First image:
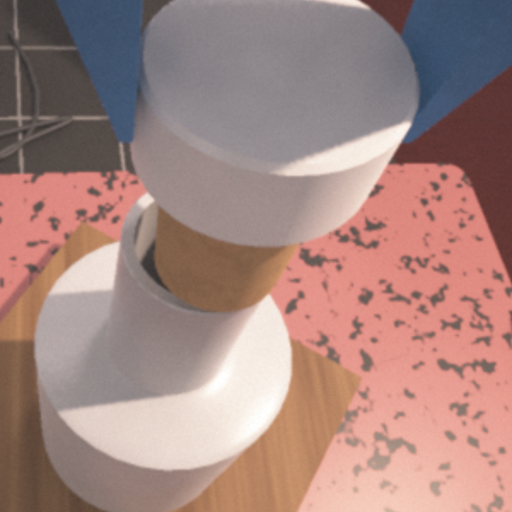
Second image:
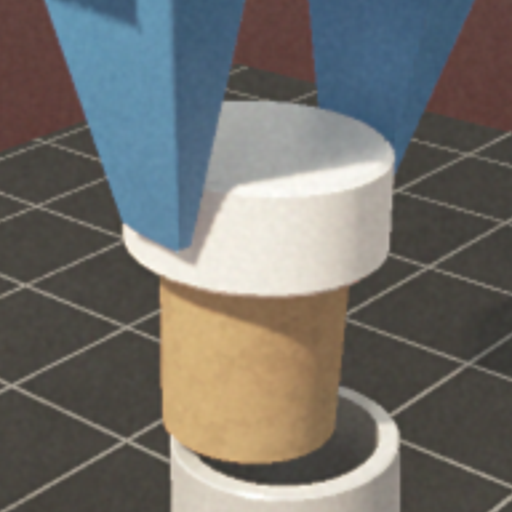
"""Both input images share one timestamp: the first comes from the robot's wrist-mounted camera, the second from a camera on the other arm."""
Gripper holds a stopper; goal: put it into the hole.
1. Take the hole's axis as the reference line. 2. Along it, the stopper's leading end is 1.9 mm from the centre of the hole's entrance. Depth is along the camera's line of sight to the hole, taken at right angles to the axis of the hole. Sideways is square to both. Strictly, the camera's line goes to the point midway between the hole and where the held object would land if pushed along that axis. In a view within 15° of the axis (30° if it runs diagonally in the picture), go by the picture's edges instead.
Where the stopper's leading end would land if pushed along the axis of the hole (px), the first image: (215, 263)
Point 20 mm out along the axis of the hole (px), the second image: (282, 316)
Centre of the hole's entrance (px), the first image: (201, 242)
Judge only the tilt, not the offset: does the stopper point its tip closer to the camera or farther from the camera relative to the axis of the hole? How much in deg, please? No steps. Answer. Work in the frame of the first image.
0°
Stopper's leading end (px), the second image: (248, 417)
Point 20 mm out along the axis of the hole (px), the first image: (224, 178)
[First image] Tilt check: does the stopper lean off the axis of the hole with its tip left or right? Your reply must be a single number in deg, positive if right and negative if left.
4
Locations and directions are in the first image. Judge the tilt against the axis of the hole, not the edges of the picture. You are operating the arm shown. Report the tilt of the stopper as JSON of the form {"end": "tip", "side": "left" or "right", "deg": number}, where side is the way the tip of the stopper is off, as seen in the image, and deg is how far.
{"end": "tip", "side": "right", "deg": 4}
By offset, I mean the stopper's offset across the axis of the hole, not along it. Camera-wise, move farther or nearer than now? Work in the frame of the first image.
Farther
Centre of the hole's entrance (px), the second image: (284, 433)
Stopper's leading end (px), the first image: (217, 257)
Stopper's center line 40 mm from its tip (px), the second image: (258, 177)
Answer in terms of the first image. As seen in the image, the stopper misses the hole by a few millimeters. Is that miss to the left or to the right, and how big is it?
To the right, 4.5 mm
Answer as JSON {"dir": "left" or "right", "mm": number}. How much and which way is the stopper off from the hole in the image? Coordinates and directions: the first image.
{"dir": "right", "mm": 4.5}
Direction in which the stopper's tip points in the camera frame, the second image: [-0.04, 0.98, 0.18]
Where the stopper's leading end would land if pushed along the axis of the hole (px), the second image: (248, 428)
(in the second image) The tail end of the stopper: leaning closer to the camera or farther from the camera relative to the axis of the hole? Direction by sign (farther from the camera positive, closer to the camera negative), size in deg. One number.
1
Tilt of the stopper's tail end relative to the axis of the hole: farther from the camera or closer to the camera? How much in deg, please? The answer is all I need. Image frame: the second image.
Farther, 1°
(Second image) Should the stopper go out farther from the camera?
No
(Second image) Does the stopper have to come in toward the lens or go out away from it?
in
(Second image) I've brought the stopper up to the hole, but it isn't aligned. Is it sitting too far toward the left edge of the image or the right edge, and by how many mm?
The left edge, 5.6 mm
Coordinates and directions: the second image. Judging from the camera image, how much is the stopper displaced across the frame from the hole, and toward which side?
5.6 mm toward the left
